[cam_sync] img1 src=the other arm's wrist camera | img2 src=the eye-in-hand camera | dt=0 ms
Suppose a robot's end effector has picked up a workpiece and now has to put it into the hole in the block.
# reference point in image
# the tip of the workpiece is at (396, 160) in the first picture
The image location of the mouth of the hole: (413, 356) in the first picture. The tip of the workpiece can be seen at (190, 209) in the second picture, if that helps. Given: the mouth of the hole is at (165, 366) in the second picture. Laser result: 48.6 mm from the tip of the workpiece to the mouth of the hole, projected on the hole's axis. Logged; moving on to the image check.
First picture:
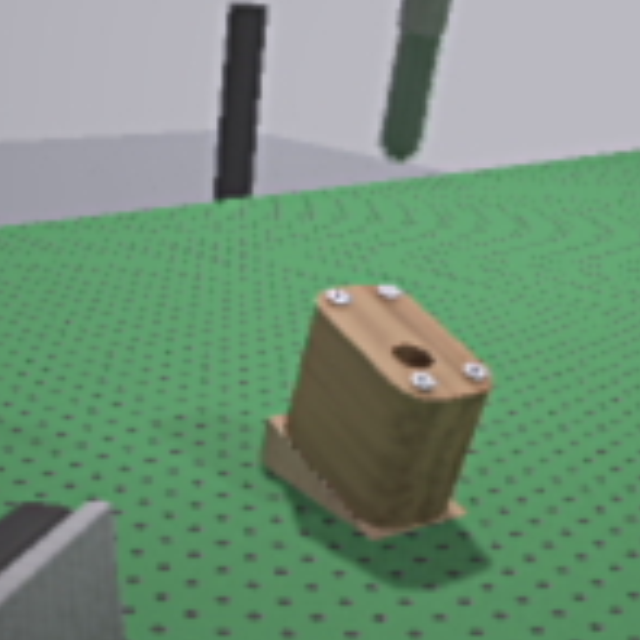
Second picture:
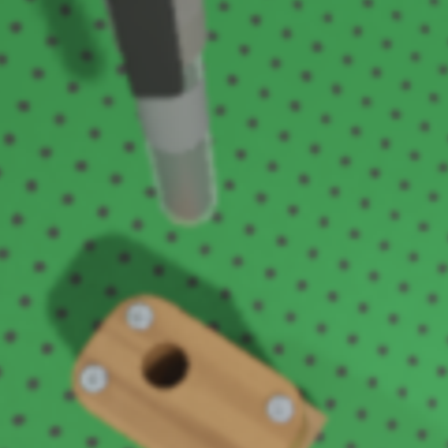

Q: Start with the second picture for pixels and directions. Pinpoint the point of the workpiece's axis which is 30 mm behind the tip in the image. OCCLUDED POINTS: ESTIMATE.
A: (173, 114)

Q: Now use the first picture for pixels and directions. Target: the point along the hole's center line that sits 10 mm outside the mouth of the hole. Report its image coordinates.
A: (425, 318)

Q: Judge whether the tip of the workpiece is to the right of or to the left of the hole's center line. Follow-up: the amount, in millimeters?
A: left, 14.6 mm

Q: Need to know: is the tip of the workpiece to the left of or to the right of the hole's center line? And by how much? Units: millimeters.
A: left, 14.6 mm

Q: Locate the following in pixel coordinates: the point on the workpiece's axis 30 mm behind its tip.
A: (424, 13)

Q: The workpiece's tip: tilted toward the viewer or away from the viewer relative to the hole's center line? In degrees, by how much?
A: away, 7 degrees

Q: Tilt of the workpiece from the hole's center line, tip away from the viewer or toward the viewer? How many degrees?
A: away, 7 degrees

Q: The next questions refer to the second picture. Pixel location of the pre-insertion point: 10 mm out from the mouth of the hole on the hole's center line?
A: (156, 358)

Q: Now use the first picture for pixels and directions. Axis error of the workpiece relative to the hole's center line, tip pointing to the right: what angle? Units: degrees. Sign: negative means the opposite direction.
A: 5

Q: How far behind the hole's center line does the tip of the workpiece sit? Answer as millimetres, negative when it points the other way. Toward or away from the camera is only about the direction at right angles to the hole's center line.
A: -14.9

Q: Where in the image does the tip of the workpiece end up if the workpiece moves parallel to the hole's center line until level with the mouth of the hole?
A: (336, 371)

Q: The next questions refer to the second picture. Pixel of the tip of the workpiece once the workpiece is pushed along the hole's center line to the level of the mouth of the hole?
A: (223, 277)

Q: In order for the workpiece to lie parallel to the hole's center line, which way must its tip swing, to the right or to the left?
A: right

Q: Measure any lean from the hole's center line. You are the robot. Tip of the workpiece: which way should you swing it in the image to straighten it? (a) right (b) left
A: a
